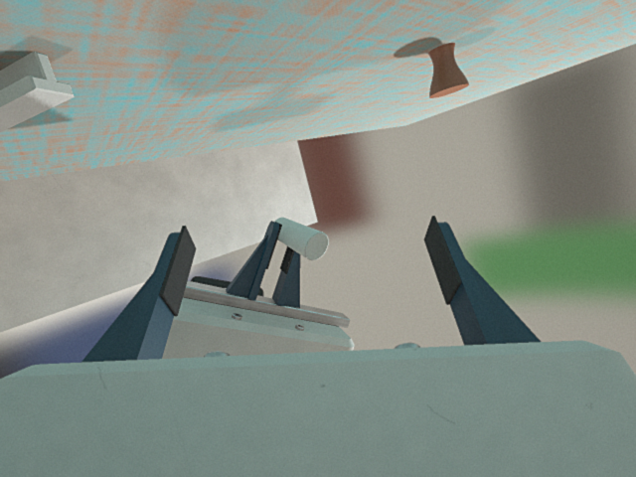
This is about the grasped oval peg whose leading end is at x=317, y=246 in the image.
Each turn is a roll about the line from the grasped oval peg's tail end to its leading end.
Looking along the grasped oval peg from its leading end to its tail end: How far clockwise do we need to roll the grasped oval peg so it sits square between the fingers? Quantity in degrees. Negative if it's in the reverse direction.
-15
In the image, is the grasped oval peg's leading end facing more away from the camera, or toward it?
Toward
